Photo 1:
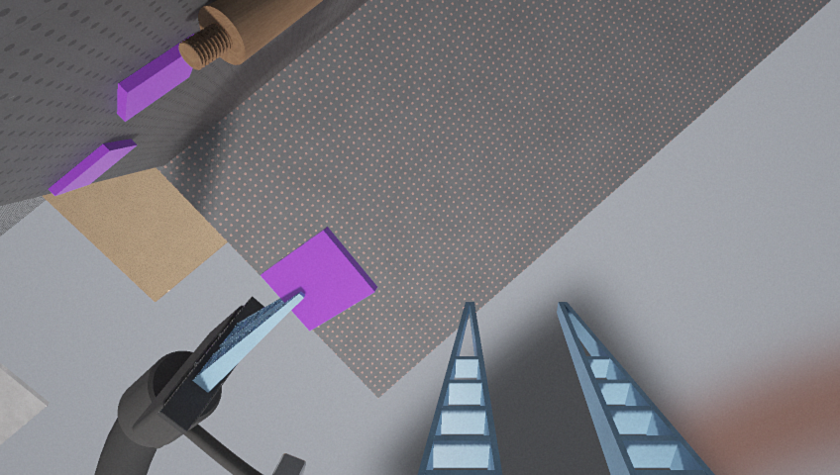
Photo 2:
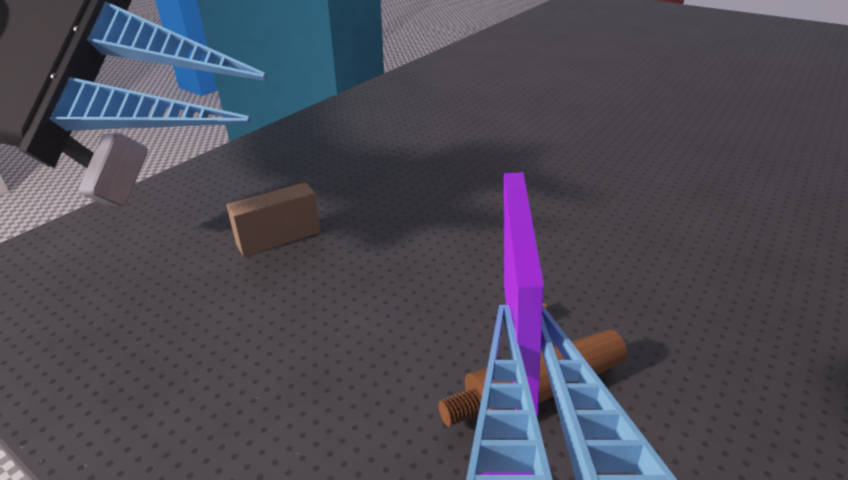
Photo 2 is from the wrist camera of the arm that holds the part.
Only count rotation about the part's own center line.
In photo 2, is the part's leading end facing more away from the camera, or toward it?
Away

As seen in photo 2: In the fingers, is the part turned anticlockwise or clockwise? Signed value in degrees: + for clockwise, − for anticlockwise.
-5
